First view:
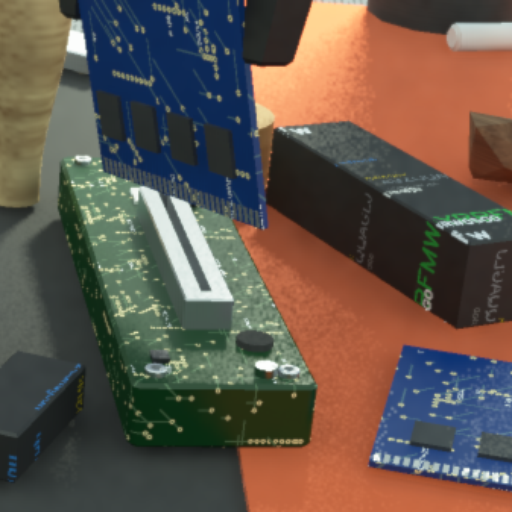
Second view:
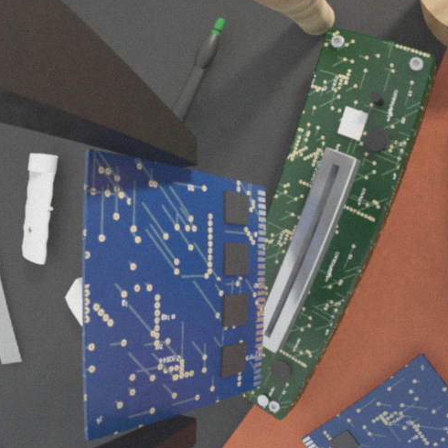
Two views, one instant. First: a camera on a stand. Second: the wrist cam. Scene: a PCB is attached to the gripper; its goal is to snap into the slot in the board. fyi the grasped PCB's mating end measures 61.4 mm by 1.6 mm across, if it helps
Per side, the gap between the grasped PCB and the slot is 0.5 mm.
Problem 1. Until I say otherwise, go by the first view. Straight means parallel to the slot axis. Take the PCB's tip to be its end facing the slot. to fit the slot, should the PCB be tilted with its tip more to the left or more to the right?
left

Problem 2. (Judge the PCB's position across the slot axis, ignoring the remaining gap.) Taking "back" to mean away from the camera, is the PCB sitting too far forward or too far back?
too far forward

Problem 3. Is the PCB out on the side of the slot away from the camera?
No

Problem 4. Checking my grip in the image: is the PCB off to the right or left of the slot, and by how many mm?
Left, 1.3 mm

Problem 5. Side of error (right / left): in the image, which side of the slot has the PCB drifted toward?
Left

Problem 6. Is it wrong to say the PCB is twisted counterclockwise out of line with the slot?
No

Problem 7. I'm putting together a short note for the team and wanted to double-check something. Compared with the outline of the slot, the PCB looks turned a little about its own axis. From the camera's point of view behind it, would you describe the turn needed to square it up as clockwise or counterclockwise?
Clockwise

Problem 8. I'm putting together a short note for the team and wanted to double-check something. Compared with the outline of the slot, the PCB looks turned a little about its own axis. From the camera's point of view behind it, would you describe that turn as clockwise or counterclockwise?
Counterclockwise
